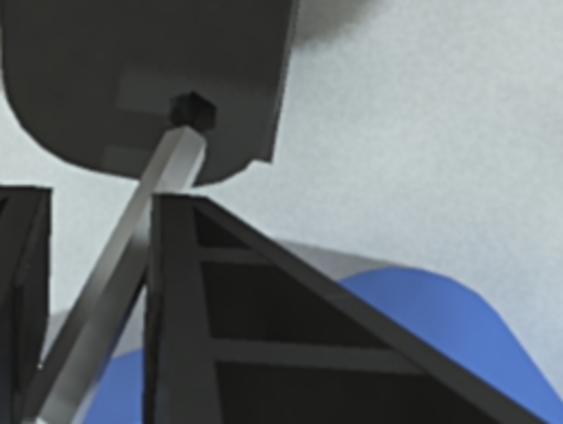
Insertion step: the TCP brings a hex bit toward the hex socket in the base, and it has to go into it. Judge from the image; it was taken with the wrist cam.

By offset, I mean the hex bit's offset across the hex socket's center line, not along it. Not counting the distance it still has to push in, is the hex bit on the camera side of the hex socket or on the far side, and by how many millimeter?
On the far side, 3.2 mm.

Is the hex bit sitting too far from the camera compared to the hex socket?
Yes

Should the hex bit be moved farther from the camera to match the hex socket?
No

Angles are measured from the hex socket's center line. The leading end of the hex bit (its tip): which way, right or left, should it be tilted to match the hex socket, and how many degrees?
Left, 2.2°

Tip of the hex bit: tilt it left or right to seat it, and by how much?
Left by 2.2°
